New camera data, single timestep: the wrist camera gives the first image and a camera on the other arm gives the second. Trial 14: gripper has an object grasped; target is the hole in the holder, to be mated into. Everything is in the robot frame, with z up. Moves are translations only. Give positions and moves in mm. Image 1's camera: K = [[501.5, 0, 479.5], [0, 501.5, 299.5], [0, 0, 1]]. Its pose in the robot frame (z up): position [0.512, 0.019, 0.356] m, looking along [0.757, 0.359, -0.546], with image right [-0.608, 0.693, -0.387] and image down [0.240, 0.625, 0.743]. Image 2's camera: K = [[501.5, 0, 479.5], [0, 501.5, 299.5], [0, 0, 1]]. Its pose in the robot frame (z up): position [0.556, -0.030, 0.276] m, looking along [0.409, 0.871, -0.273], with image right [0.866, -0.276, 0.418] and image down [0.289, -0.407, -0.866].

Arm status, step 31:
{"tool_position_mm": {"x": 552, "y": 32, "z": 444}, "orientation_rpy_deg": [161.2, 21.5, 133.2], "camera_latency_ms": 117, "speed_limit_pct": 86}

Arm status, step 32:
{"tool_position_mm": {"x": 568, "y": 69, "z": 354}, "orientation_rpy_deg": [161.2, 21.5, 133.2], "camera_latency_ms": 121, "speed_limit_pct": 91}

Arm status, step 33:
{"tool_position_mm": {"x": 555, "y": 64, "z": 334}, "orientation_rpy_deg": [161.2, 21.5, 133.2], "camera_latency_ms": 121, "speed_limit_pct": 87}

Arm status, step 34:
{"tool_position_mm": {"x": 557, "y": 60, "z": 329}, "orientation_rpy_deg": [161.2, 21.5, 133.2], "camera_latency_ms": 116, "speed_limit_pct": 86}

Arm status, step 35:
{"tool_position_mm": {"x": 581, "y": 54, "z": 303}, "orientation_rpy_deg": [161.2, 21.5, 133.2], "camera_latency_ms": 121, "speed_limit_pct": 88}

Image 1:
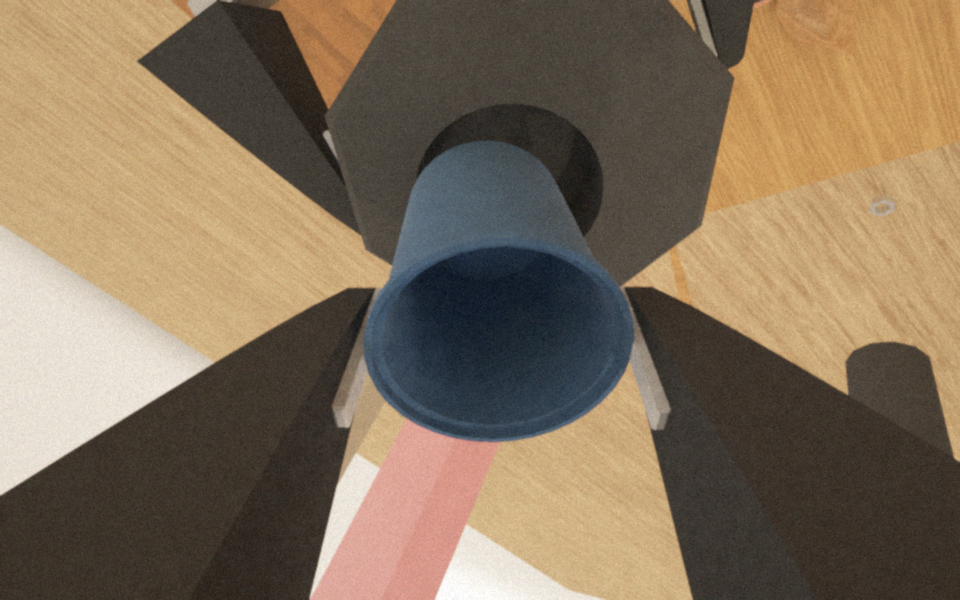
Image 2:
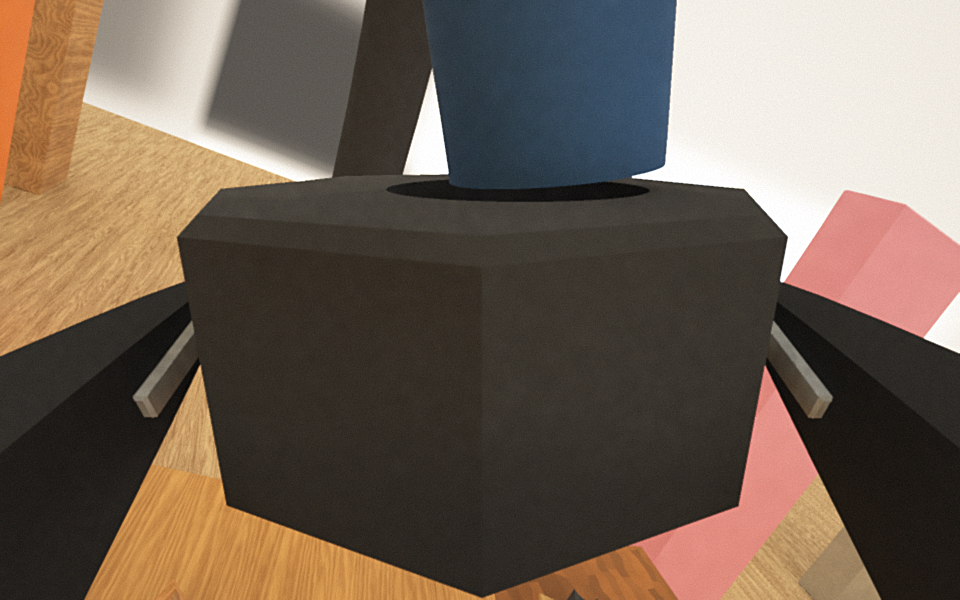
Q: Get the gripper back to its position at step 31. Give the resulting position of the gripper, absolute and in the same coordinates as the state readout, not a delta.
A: {"x": 552, "y": 32, "z": 444}
